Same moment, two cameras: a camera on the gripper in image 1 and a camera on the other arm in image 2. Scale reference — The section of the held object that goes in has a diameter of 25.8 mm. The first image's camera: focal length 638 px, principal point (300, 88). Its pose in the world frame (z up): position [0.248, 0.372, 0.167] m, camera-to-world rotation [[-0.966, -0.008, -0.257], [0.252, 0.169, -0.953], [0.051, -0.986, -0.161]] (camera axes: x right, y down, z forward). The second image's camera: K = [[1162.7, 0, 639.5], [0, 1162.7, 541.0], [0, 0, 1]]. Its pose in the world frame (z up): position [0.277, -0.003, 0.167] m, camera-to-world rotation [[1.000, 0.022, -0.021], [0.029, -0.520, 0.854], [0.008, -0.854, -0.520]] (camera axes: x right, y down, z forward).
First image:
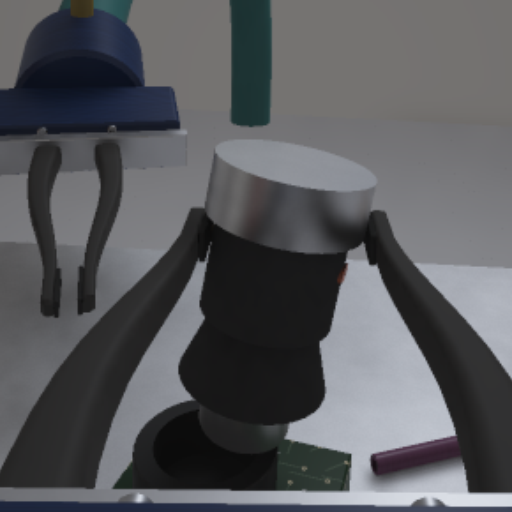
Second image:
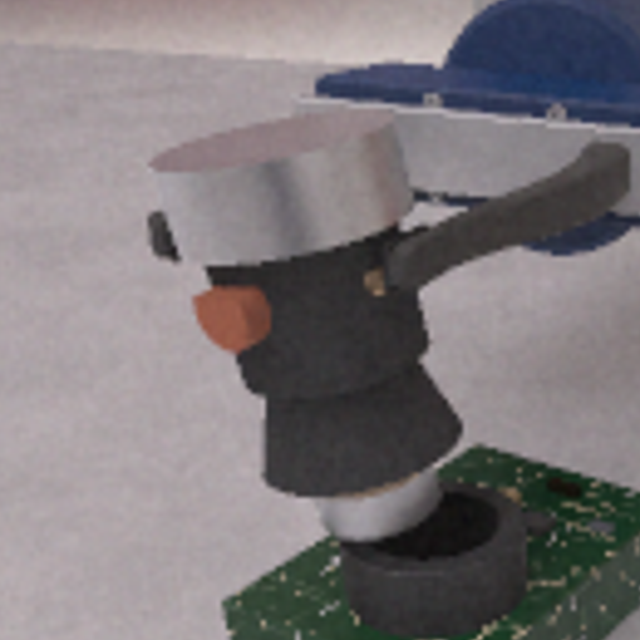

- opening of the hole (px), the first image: (206, 443)
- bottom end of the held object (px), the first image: (242, 423)
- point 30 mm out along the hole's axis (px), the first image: (209, 344)
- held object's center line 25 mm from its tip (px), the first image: (259, 342)
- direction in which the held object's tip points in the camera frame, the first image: [-0.20, 0.97, 0.13]
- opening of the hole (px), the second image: (432, 523)
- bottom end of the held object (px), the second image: (382, 510)
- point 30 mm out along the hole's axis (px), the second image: (419, 396)
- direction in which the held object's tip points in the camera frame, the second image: [0.14, 0.85, 0.50]
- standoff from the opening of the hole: 3.9 mm
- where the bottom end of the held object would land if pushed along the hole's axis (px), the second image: (383, 525)
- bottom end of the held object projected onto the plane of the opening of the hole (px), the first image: (242, 435)
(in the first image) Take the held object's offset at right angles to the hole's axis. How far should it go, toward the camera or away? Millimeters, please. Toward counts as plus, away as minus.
+3.0 mm
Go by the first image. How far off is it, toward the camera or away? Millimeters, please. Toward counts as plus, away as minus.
-3.0 mm
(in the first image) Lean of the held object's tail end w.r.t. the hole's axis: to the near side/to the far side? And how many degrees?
far side, 1°
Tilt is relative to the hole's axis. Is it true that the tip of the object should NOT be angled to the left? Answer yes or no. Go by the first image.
yes
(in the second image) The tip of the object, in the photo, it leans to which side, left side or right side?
right
